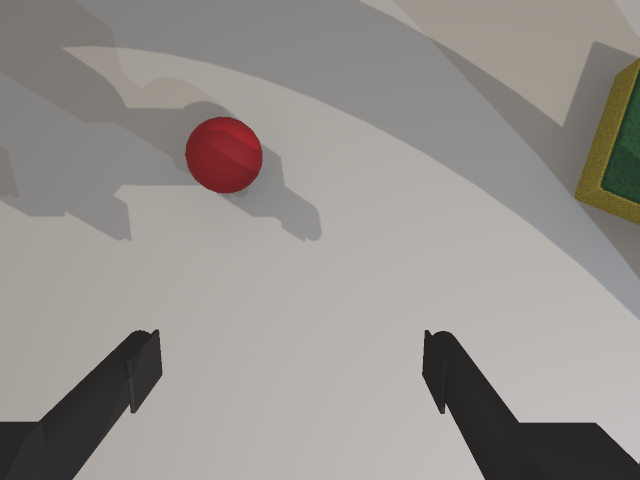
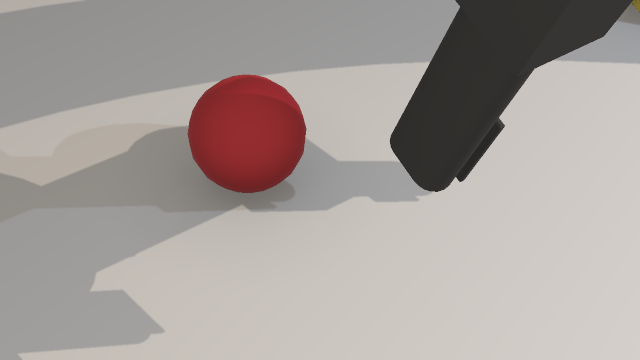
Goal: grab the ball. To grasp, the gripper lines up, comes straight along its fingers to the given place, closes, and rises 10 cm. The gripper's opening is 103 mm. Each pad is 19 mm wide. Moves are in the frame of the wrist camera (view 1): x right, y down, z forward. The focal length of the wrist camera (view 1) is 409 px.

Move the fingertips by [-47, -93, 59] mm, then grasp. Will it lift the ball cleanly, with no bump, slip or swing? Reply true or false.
false

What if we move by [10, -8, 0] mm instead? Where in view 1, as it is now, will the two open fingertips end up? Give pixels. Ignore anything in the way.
[185, 332] and [447, 333]

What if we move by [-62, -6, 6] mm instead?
[13, 334] and [267, 334]

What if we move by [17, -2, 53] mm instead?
[232, 321] and [429, 321]

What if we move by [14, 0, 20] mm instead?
[210, 339] and [443, 340]

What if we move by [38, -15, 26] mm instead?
[265, 303] and [491, 304]

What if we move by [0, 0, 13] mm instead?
[172, 343] and [415, 344]

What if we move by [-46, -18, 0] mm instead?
[44, 305] and [306, 305]
